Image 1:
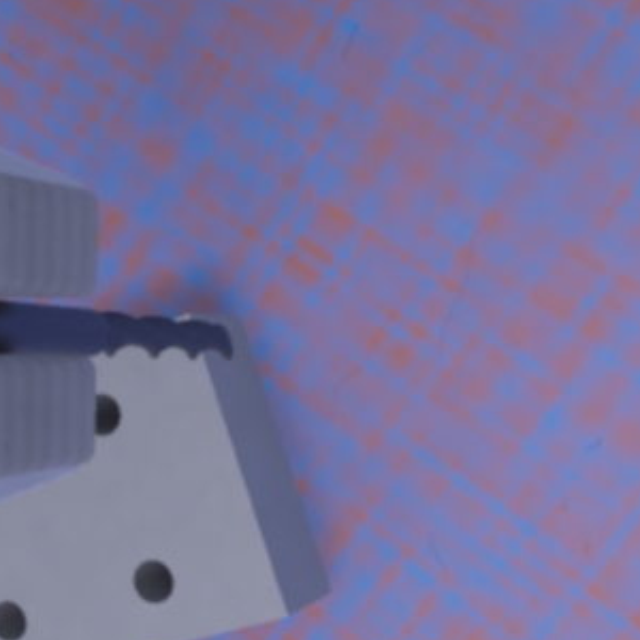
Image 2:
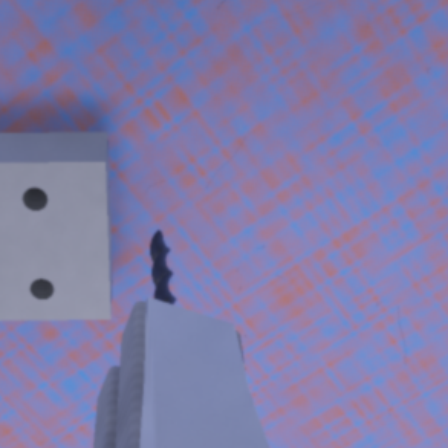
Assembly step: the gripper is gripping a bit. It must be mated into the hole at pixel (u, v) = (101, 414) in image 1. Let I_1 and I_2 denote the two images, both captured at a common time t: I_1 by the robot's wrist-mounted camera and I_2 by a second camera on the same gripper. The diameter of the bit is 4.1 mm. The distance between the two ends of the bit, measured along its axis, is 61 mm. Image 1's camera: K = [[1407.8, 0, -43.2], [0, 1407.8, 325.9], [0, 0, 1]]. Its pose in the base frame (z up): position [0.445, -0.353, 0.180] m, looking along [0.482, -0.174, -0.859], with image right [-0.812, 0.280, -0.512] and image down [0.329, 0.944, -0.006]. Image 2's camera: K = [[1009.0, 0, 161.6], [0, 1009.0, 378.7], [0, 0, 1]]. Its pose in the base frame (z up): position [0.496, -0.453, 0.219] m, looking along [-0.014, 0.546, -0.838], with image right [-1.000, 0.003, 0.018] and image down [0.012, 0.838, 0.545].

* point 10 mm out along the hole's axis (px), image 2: (30, 218)
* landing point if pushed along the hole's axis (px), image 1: (289, 341)
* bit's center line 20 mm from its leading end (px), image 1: (150, 337)
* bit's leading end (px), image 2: (159, 239)
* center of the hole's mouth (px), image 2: (35, 199)
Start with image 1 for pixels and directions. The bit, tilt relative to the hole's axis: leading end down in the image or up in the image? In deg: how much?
1° down
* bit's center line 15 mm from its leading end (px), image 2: (162, 273)
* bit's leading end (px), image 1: (223, 341)
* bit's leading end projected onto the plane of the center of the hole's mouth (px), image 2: (157, 194)
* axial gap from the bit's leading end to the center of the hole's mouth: 0.022 m
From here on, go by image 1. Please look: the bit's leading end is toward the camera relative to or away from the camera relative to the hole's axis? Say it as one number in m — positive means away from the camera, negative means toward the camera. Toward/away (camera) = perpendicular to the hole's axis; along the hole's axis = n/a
-0.025
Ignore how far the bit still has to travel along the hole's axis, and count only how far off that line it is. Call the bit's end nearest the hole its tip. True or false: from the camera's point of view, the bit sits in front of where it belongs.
True
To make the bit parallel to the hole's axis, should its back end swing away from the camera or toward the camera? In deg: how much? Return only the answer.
1° away
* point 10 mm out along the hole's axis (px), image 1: (66, 418)
